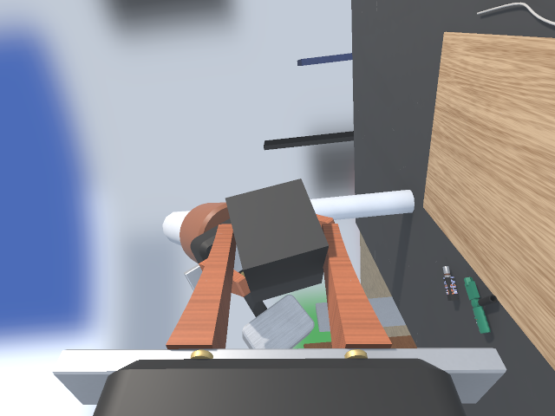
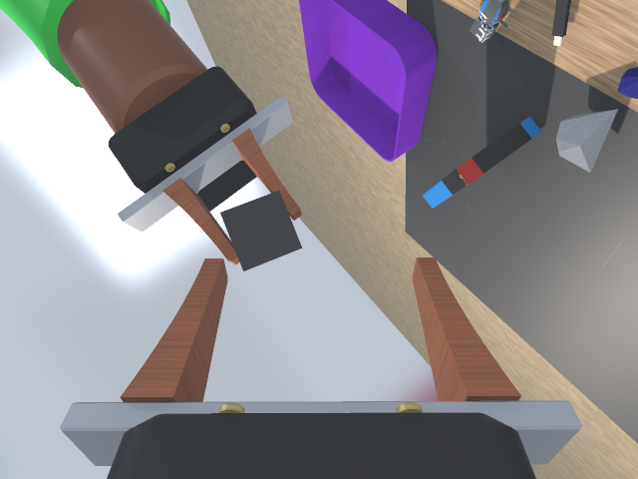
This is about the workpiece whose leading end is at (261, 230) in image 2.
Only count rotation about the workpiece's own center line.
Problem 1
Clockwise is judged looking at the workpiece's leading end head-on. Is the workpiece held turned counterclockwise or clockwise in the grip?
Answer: clockwise

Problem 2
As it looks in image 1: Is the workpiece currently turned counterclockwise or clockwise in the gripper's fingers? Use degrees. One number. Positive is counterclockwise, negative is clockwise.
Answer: 15.8

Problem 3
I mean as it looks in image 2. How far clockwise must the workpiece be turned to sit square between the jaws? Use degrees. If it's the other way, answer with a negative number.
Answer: -15.8

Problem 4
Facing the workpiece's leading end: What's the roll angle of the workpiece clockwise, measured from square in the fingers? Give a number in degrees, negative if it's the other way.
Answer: 15.8
